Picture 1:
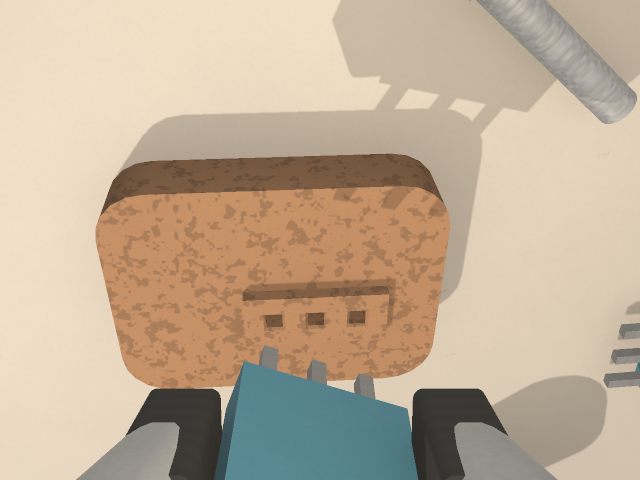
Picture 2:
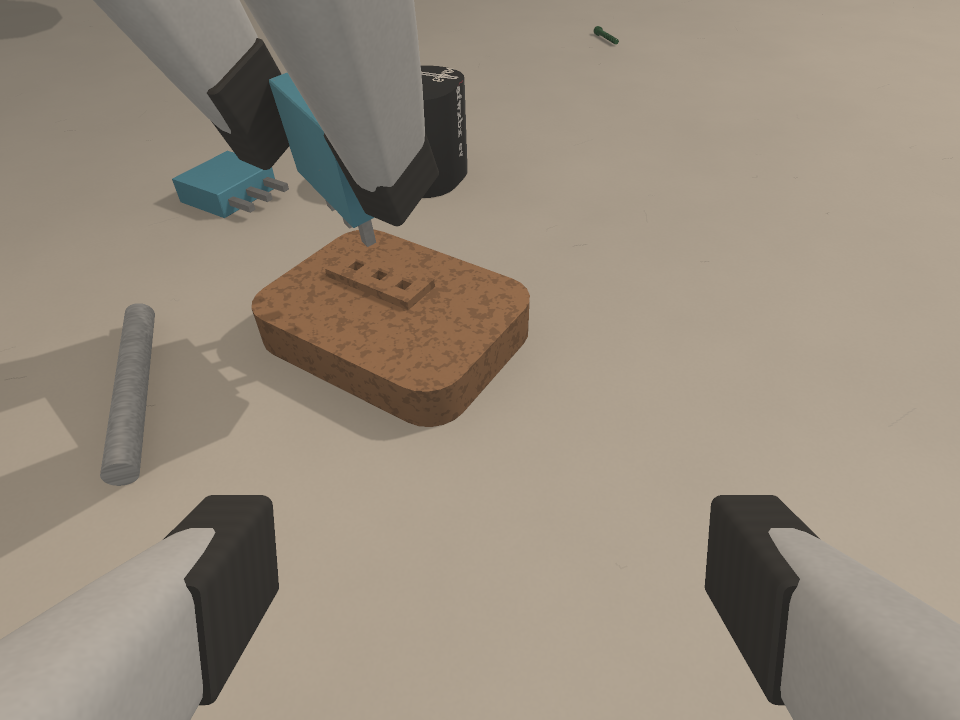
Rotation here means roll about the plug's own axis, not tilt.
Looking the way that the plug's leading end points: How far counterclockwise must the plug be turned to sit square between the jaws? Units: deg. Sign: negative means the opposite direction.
+20
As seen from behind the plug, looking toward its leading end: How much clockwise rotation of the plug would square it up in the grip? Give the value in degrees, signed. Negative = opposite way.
-20
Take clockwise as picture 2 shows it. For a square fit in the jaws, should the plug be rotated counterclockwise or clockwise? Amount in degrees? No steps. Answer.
counterclockwise, 20°
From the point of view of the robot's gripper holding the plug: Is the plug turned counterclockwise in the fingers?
no
